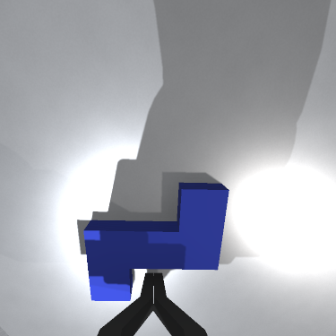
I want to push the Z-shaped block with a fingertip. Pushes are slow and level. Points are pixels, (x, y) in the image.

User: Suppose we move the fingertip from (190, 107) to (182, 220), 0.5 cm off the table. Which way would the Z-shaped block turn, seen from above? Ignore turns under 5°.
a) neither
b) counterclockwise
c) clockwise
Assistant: c
